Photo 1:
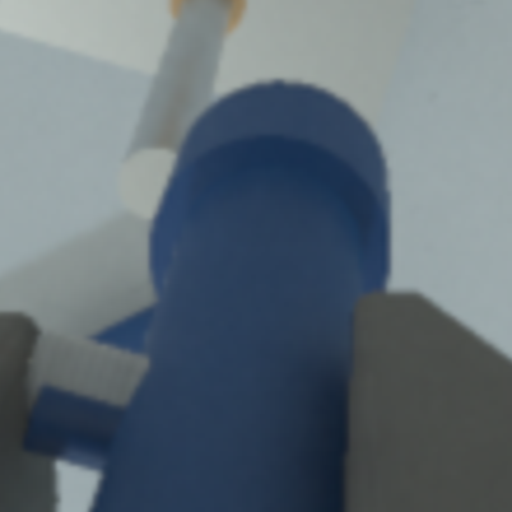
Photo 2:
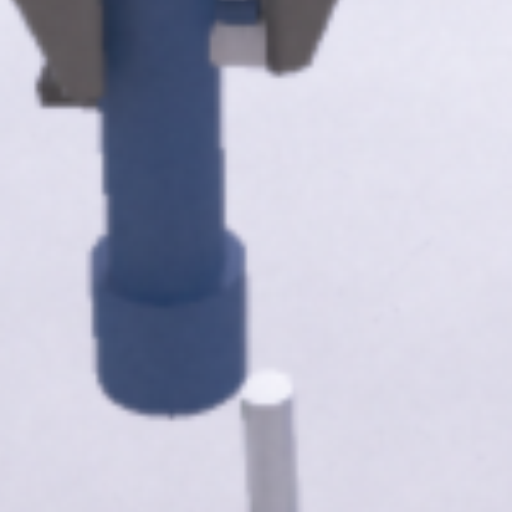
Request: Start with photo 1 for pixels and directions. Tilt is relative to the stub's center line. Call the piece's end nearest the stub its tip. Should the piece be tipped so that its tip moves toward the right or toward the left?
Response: Its tip should move toward the left.

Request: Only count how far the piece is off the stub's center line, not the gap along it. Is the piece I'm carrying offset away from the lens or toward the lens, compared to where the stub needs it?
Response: It's offset toward the lens.

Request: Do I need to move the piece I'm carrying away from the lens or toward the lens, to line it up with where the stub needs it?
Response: I need to move it away from the lens.

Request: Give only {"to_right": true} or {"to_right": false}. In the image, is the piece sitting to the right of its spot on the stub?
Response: {"to_right": true}
